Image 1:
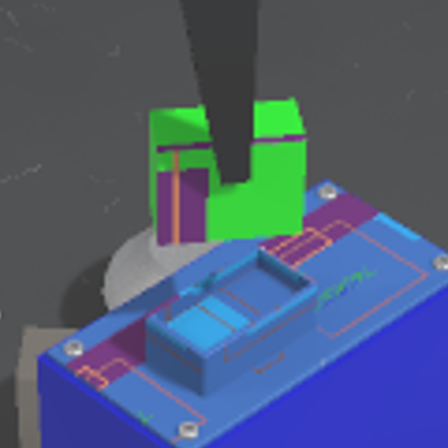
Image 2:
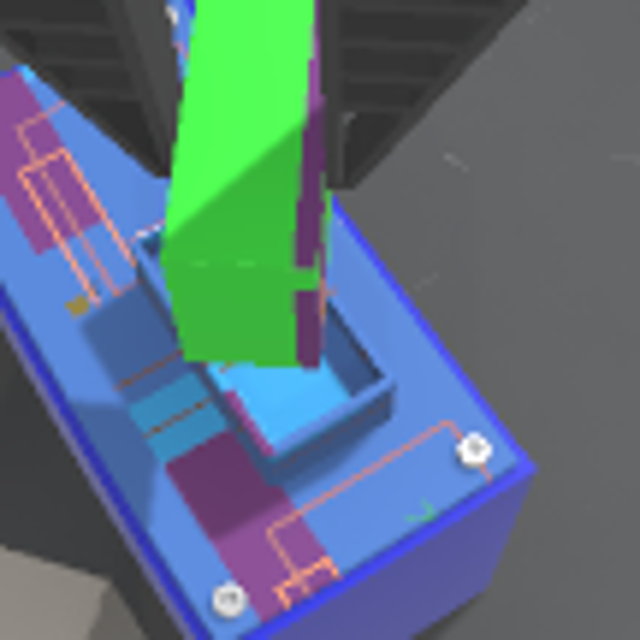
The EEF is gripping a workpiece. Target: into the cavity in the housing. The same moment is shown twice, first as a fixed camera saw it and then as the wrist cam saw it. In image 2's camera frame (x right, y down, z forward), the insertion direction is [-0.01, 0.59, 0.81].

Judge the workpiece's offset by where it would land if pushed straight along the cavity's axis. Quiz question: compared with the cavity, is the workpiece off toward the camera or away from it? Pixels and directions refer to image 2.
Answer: Toward it
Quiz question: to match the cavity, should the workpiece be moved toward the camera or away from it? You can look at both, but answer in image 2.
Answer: Away from it
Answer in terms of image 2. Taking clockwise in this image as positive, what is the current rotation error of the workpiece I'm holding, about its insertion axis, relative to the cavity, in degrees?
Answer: +36°
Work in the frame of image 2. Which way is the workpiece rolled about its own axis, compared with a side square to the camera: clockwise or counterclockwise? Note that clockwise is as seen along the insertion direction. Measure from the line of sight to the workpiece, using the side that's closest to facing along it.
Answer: Clockwise
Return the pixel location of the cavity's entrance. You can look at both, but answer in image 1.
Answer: [232, 299]
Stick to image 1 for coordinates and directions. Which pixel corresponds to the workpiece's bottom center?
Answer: [225, 219]
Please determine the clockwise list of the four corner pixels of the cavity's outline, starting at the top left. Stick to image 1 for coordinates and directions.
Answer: [152, 315], [258, 249], [311, 283], [204, 351]
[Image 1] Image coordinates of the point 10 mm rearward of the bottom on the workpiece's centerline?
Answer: [226, 189]
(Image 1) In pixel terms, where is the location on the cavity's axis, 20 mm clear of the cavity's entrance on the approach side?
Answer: [233, 242]
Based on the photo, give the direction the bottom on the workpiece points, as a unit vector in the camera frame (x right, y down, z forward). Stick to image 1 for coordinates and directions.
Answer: [0.02, 0.72, 0.69]
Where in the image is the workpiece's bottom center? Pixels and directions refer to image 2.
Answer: [264, 237]
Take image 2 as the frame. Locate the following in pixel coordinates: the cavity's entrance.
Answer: [258, 308]
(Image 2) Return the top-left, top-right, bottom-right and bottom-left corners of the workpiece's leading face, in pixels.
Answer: [214, 116], [337, 123], [320, 370], [184, 361]
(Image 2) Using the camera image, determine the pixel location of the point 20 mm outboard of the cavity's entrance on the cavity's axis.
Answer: [251, 252]
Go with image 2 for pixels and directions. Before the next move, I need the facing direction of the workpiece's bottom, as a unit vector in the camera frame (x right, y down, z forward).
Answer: [-0.01, 0.59, 0.81]
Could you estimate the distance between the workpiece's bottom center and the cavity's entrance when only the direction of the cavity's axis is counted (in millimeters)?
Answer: 30.3
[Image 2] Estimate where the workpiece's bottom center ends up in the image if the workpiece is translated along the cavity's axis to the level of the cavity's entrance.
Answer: [272, 325]
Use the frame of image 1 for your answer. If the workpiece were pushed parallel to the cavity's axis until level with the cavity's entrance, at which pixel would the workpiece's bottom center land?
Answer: [223, 305]
